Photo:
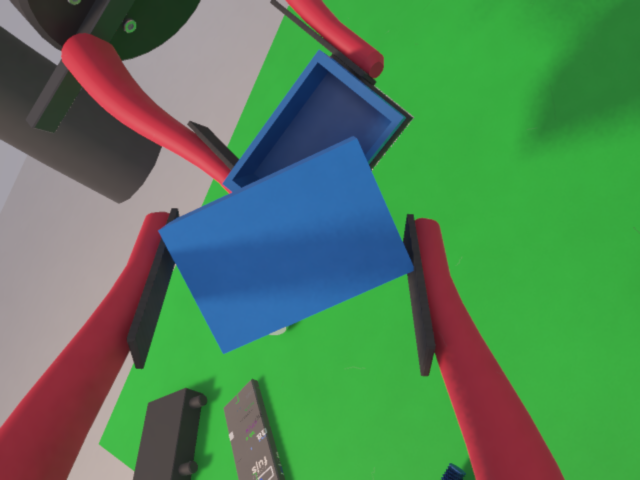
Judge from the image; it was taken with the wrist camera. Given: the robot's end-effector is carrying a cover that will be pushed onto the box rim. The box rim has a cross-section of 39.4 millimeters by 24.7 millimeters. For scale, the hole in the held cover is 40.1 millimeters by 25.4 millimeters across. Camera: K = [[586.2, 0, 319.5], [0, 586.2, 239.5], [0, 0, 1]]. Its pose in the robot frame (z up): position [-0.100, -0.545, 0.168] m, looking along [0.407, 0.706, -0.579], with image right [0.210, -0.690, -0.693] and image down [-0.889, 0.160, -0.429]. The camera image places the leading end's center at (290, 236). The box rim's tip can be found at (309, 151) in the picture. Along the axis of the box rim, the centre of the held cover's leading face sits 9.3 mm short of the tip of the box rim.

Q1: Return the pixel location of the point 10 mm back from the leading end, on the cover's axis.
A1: (288, 246)

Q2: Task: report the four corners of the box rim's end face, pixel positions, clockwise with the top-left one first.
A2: (318, 49), (403, 117), (300, 247), (221, 183)

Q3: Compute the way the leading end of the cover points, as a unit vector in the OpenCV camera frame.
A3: [0.00, -0.21, 0.98]

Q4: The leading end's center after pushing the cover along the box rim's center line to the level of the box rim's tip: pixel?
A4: (299, 229)

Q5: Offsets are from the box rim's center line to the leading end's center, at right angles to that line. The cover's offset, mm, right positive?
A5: -2.5 mm

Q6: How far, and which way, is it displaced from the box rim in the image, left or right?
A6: 2.5 mm left

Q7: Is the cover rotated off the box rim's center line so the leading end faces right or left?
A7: Left

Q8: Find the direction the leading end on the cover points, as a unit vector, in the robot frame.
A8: [0.58, 0.66, -0.48]

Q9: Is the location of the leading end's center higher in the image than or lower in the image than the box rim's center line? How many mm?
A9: Lower, 18.7 mm

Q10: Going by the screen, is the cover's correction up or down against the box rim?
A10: The correction is up on the screen.

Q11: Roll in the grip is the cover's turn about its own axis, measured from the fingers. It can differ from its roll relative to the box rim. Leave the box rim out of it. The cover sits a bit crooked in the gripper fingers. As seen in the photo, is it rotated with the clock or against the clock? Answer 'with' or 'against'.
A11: against

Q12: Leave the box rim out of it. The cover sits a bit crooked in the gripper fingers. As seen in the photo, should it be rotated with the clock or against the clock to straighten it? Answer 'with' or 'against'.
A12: with

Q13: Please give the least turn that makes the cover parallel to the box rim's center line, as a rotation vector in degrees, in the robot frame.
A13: [-8, 3, -5]

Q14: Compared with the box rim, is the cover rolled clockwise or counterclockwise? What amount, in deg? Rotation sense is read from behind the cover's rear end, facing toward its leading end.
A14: Clockwise, 27°

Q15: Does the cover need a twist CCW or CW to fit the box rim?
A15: It needs a 27° twist CCW.
